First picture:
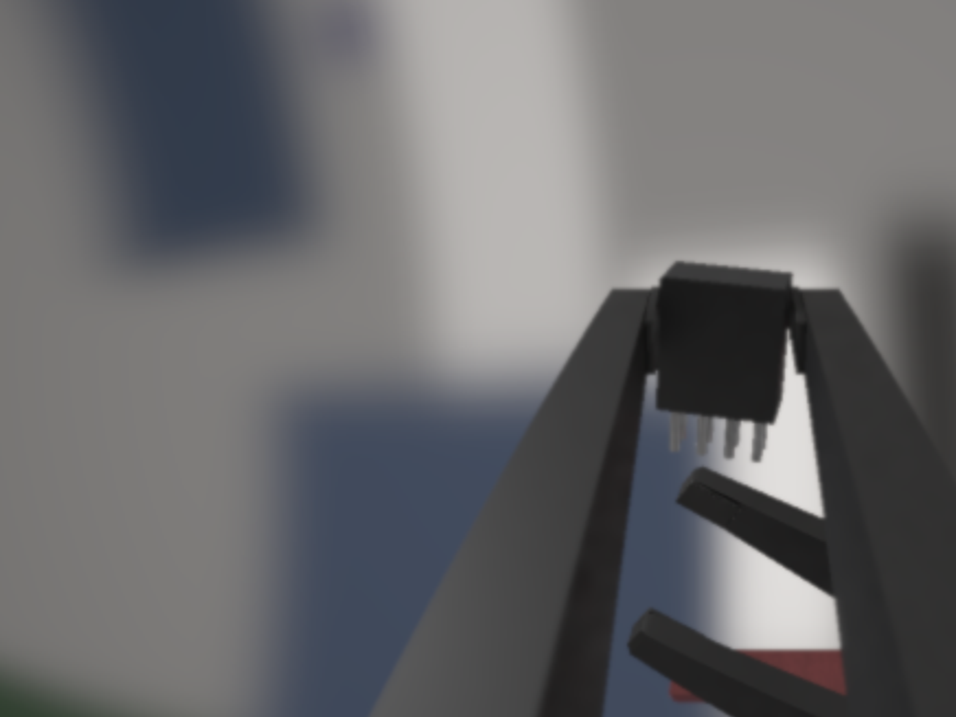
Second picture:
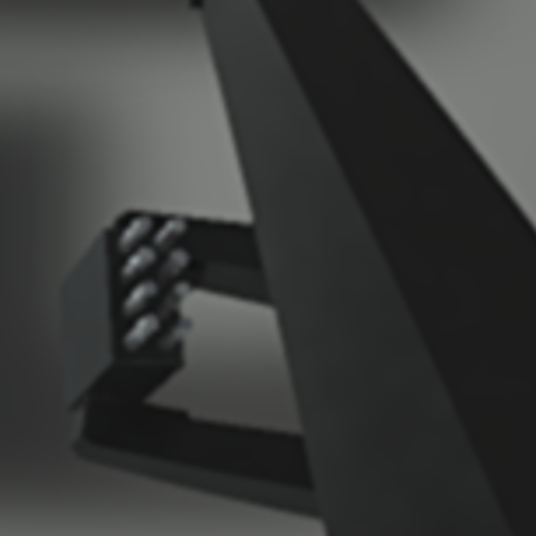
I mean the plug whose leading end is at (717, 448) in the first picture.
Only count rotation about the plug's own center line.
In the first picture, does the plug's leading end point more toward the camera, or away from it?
Away
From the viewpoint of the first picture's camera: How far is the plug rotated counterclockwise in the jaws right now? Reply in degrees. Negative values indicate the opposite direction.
-11
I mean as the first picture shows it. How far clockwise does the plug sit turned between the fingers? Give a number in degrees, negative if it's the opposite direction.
+11
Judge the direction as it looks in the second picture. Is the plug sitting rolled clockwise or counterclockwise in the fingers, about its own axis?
Counterclockwise
